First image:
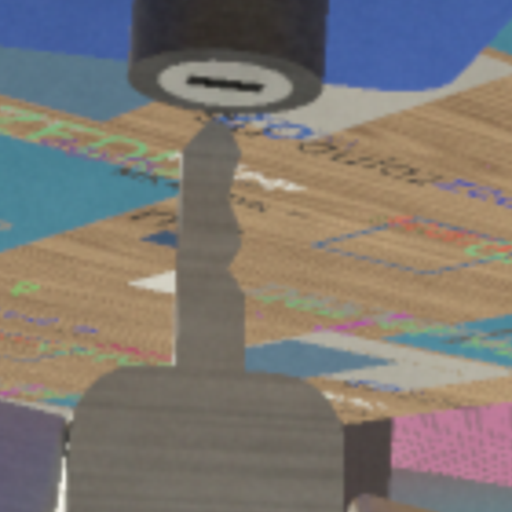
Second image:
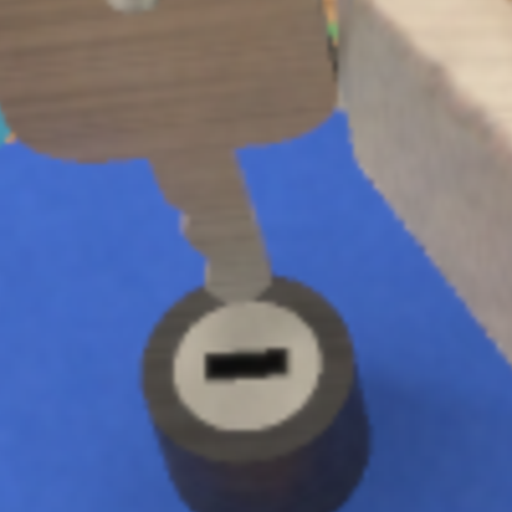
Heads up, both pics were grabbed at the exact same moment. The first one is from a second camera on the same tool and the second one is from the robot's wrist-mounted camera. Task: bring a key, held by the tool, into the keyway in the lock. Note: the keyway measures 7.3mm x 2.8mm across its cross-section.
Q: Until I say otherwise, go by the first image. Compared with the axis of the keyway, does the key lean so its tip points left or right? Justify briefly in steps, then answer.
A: Tip at [216, 125]
30 mm back along its center line: [206, 430]
If it were straight, that would be at [195, 430]
The difference has a component of 11.2 px right
At about 10.59 px/mm, that's 11.2 / 10.59 = 1.1 mm
Its tail end leans asin(1.1 / 30) = 2° that way, so its tip points left
Answer: left
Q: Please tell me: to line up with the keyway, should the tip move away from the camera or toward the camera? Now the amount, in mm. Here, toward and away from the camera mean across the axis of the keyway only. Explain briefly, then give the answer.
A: The first image: tip at [216, 125], keyway at [225, 83]
The second image: tip at [238, 293], keyway at [246, 365]
Let g be the gap along the axis, d the offset away from the first image's camera, and s the offset to the right in the first image
s ≈ -0.6 mm
In the first image it looks 4.0 mm out along the axis: 0.95 g + 0.32 d = 4.0
In the second image it looks 6.1 mm out along the axis: 0.52 g + 0.85 d + 0.05 s = 6.1
Solving: g = 2.2 mm, d = 5.8 mm
Answer: 5.8 mm toward
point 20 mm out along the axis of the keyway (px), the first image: [211, 291]
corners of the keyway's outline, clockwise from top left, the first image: [188, 74], [266, 83], [260, 92], [184, 84]
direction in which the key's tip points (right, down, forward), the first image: [0.03, -0.99, 0.17]
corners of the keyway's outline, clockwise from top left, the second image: [204, 354], [288, 347], [289, 376], [204, 382]
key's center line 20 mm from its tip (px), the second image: [196, 167]
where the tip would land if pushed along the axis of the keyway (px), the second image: [242, 307]
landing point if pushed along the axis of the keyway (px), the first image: [217, 103]
